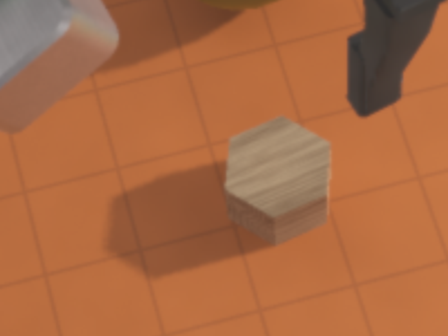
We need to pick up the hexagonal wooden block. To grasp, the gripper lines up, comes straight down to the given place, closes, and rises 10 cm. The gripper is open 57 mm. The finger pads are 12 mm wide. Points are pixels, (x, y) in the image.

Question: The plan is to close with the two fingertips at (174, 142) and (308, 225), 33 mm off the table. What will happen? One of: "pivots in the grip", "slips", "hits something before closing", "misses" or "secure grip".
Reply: misses
